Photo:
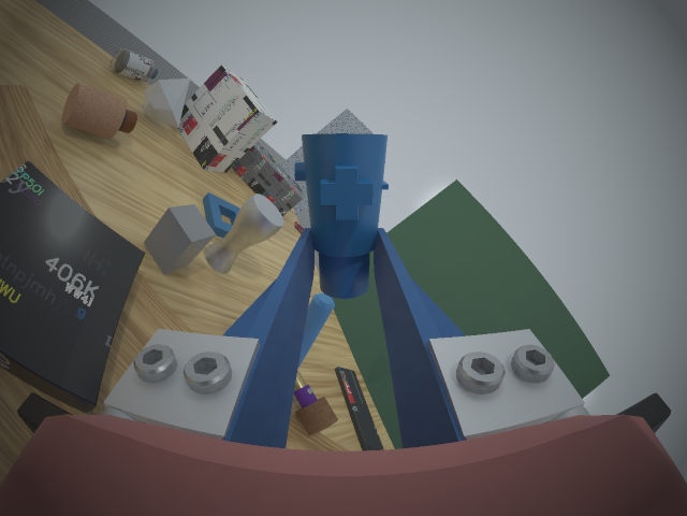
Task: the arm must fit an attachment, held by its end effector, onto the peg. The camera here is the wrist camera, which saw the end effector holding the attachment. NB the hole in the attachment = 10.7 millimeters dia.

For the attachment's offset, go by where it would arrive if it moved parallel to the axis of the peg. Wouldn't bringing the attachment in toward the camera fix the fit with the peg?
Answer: No
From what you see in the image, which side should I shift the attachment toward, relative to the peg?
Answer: The left
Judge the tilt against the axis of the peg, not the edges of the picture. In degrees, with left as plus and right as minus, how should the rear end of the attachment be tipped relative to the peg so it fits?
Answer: -26°
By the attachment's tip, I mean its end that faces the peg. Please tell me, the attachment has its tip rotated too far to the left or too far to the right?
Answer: Too far to the right.
